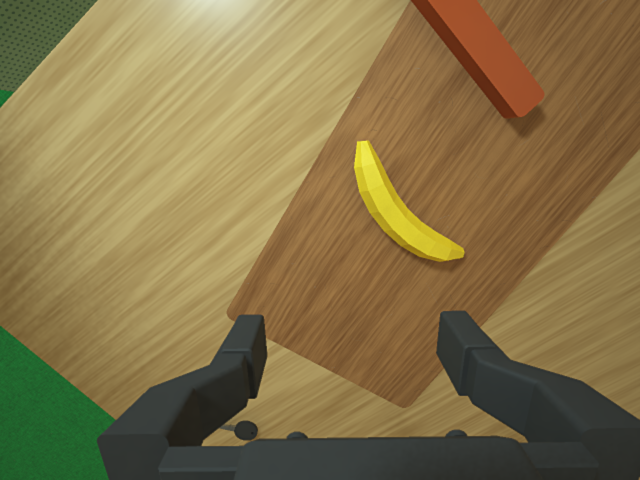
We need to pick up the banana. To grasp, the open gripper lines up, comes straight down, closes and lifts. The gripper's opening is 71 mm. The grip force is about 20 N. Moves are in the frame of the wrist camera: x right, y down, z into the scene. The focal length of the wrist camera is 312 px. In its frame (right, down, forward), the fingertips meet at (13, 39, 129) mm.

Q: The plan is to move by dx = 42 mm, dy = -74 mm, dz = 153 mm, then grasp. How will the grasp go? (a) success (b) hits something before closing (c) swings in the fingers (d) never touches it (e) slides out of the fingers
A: a

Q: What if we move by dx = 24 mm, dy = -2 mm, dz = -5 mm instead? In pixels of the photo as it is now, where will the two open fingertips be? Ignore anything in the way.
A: (322, 335) and (501, 331)

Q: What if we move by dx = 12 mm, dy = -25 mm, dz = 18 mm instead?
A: (298, 271) and (448, 268)

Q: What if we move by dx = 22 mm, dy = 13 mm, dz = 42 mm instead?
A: (318, 336) and (448, 334)

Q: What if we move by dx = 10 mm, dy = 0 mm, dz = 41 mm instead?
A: (296, 313) and (426, 310)
